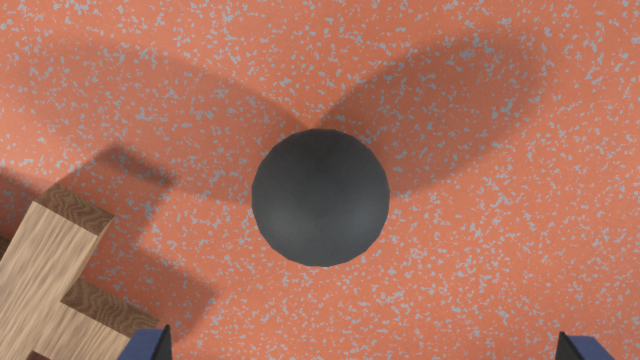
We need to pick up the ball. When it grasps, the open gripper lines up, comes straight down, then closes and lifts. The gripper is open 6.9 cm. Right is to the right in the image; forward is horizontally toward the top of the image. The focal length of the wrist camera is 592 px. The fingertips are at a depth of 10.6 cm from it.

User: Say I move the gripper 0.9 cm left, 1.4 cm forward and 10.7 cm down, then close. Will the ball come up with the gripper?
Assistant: No

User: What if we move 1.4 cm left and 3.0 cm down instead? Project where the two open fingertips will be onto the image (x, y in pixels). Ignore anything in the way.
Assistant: [139, 267] and [442, 273]
